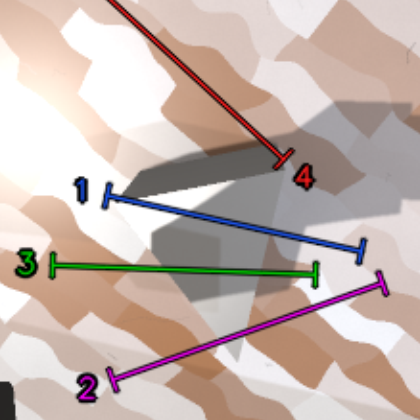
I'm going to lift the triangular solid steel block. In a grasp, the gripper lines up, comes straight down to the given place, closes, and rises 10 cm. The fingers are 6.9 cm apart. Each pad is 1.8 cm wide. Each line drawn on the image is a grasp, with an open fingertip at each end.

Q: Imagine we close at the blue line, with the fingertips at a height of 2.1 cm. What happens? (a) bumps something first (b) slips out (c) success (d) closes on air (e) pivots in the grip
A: c
